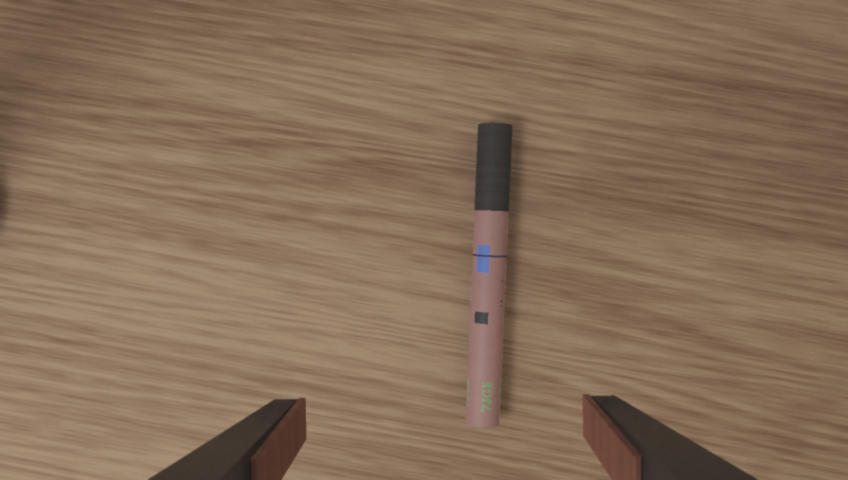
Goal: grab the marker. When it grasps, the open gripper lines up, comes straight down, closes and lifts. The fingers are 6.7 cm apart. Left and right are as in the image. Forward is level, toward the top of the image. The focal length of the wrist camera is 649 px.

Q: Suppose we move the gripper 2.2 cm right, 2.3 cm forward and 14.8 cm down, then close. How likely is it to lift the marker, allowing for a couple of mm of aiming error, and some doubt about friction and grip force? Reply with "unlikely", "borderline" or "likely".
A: borderline

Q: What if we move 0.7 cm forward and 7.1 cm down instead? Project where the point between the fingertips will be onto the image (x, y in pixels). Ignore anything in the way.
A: [442, 335]
